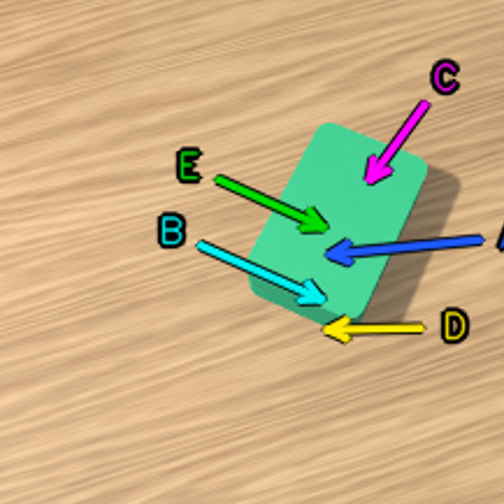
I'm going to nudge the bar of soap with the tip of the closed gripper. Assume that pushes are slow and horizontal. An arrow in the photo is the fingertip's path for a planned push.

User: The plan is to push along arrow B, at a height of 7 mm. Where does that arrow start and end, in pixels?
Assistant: From (200, 245) to (321, 299)

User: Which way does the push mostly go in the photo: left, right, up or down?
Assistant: right

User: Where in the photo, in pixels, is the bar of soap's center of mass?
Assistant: (337, 226)

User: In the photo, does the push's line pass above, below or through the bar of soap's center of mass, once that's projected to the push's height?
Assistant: Below it

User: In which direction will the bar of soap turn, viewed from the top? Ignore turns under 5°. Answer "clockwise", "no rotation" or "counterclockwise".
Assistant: counterclockwise
